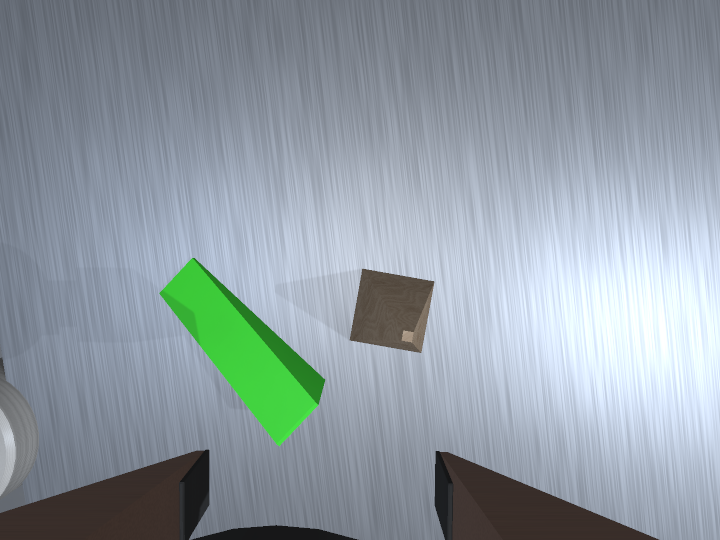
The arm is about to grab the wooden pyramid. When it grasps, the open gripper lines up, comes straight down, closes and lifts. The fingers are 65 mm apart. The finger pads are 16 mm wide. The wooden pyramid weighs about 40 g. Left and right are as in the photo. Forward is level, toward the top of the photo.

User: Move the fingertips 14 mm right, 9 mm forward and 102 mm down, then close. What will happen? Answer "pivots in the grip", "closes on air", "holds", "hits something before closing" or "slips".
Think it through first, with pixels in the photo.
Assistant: Open fingertips: (307, 353) and (422, 354)
Their height above the table: 35 mm
Way in: clear.
The fingers overlap it by 16 mm from their tips.
They meet a corner or a slope.
That's too steep for friction to hold.
Answer: slips
